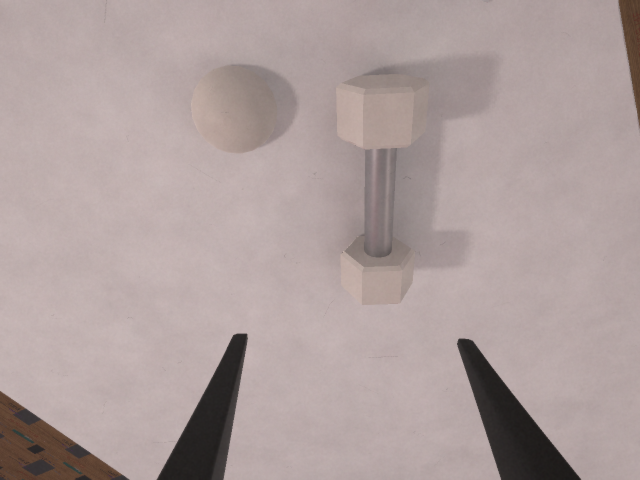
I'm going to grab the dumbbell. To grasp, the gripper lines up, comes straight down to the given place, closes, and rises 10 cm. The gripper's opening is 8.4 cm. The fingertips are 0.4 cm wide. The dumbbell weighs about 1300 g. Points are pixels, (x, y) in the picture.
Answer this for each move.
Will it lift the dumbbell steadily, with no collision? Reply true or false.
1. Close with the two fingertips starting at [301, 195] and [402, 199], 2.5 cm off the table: true
